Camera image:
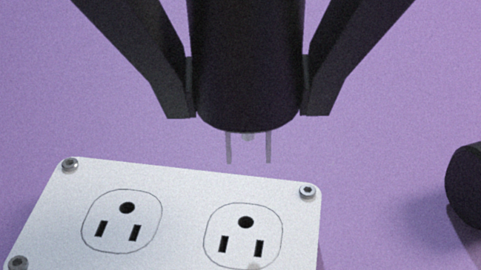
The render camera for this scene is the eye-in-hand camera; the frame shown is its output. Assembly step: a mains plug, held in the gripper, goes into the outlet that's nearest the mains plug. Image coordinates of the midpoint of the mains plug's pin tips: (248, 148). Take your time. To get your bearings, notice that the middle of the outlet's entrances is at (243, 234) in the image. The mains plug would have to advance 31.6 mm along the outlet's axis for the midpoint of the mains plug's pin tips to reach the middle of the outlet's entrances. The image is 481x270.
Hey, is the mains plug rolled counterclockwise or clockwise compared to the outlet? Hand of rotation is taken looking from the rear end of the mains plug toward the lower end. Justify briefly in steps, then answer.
Across its lower end, its midline runs from (227, 149) to (269, 148)
Matched to the outlet, that would run from (227, 147) to (269, 150)
So it's rolled about 9° counterclockwise
Answer: counterclockwise
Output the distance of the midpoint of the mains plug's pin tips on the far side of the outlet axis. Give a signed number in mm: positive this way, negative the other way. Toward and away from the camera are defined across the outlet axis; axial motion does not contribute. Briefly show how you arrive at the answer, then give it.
Lower end at (248, 148), outlet at (243, 234)
Gap along the axis ≈ 31.6 mm
Pushed straight in, it lands at (248, 209)
Its miss has a component of 25.5 px to the far side
Scale that way ≈ 2.13 px/mm
Offset = 25.5 / 2.13 = 12.0 mm
Answer: 12.0
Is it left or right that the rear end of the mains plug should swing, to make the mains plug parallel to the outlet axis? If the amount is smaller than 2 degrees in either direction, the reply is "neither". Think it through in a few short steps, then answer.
Lower end at (248, 148)
50 mm back along its center line: (245, 3)
If it were straight, that would be at (249, 12)
The difference has a component of 3.8 px left
At about 3.75 px/mm, that's 3.8 / 3.75 = 1.0 mm
Its rear end leans asin(1.0 / 50) = 1° that way, so its lower end points right
Answer: neither
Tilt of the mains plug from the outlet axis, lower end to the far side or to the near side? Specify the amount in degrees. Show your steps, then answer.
Lower end at (248, 148)
50 mm back along its center line: (245, 3)
If it were straight, that would be at (249, 12)
The difference has a component of 9.6 px to the far side
At about 1.94 px/mm, that's 9.6 / 1.94 = 4.9 mm
Its rear end leans asin(4.9 / 50) = 6° that way, so its lower end points to the near side
Answer: 6 degrees to the near side
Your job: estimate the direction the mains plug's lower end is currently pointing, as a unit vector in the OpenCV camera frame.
[0.02, 0.74, 0.67]
